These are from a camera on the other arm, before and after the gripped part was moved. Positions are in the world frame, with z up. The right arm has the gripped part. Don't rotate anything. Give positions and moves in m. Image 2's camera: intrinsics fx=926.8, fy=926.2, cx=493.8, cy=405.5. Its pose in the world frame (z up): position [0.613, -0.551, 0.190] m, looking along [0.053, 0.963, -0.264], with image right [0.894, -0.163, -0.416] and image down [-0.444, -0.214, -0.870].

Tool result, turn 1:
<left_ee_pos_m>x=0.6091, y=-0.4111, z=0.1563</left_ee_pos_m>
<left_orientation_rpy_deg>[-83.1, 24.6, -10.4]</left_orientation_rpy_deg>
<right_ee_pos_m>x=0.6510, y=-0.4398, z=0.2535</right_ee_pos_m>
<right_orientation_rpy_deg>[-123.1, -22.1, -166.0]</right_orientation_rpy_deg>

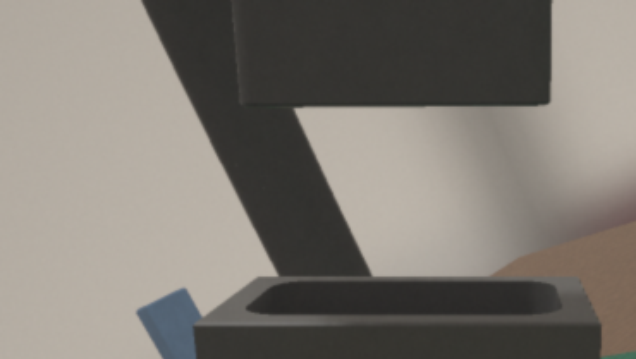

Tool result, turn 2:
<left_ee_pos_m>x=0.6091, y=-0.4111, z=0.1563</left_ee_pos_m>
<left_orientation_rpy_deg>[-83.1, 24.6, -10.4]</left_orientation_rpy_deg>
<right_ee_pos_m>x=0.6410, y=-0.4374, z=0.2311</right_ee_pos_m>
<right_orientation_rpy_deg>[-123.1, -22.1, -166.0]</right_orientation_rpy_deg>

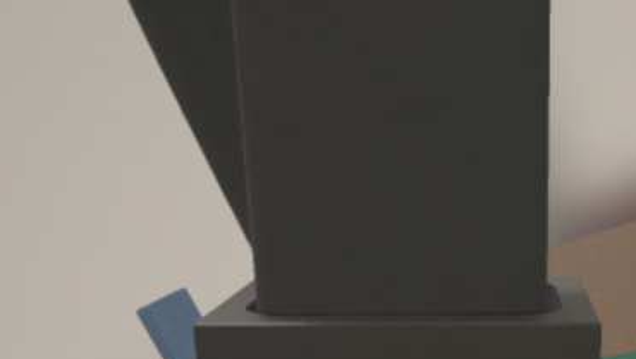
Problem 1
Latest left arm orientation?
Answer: [-83.1, 24.6, -10.4]

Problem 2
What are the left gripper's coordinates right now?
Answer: x=0.6091, y=-0.4111, z=0.1563
